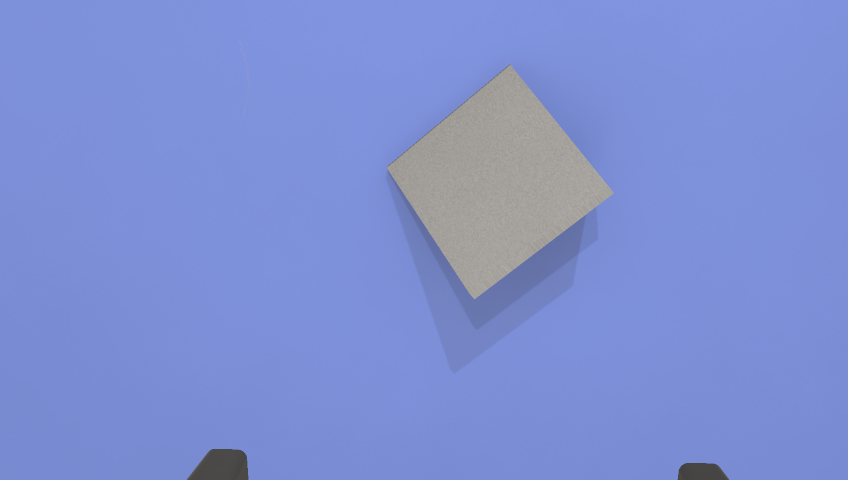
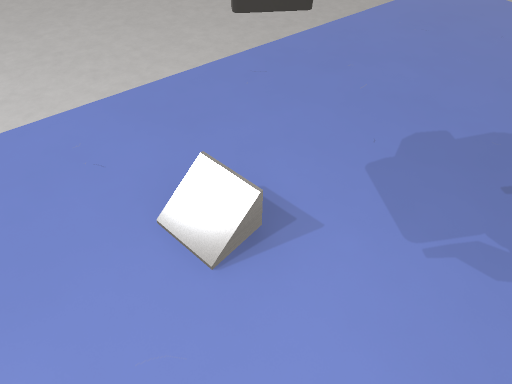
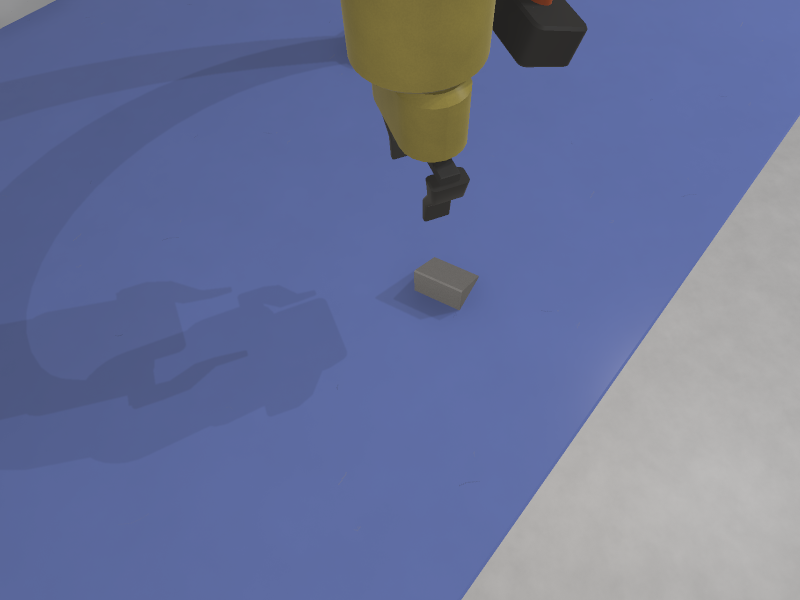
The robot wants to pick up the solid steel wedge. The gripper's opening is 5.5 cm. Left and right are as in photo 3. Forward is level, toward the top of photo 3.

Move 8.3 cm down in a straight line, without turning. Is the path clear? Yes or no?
Yes
